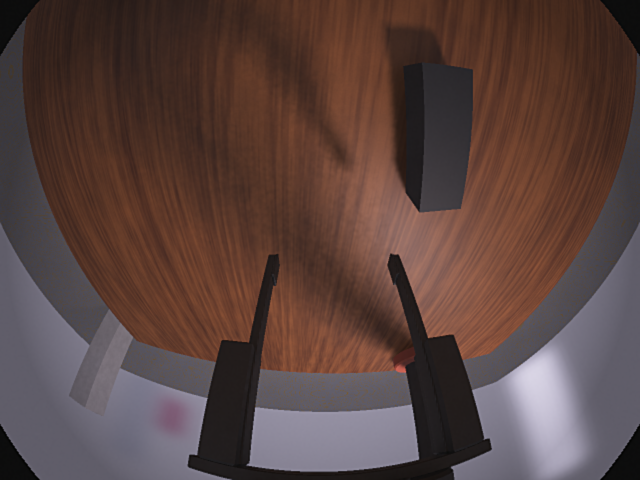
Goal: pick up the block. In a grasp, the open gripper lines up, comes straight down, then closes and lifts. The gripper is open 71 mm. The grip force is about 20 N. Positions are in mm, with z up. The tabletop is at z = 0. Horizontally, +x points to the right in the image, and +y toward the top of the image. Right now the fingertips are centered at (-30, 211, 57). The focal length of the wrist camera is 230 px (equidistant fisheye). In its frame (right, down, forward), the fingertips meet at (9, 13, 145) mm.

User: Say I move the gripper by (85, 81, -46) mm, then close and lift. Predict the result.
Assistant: It's held firmly, and lifts cleanly.

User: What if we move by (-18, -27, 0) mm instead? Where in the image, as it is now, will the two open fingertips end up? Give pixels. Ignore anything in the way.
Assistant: (260, 286) and (357, 287)

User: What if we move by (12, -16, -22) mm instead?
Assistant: (300, 255) and (392, 254)
